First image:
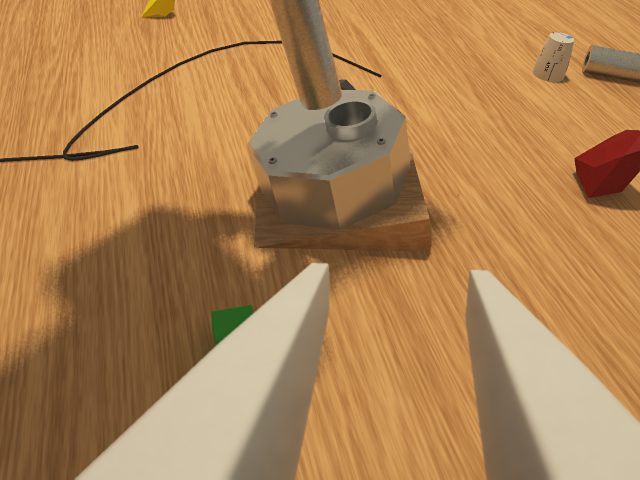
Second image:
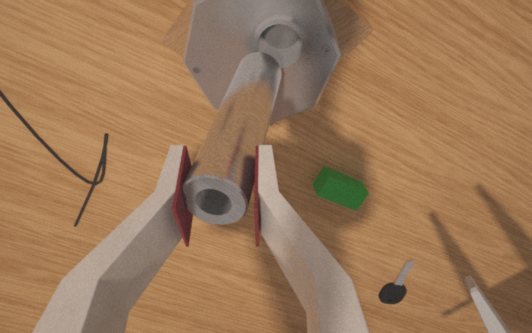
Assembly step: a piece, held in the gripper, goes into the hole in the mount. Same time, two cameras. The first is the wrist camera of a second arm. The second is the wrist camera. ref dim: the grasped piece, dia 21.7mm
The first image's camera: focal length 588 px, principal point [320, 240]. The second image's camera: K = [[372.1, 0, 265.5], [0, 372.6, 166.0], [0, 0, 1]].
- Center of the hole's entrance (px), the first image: [349, 113]
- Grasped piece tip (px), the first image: [321, 98]
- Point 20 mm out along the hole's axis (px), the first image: [343, 79]
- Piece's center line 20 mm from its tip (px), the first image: [311, 62]
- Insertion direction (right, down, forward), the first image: [0.18, 0.71, 0.68]
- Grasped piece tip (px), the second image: [259, 72]
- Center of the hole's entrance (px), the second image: [279, 47]
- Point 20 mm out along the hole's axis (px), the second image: [277, 63]
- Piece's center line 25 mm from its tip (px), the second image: [250, 97]
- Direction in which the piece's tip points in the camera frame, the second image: [0.15, -0.64, 0.76]
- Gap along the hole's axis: 11.0 mm
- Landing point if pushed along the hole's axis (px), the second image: [261, 63]
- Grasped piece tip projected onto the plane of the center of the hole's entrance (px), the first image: [325, 117]
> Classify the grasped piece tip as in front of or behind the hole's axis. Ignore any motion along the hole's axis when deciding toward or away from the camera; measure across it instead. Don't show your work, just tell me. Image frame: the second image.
Behind
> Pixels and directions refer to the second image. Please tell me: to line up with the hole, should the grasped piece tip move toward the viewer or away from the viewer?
Toward
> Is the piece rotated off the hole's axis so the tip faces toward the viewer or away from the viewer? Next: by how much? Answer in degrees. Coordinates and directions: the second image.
1 deg toward
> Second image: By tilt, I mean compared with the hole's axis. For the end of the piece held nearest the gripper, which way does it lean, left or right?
left
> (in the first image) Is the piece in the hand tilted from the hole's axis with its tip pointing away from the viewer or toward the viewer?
Toward
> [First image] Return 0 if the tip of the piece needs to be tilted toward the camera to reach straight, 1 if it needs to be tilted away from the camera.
1
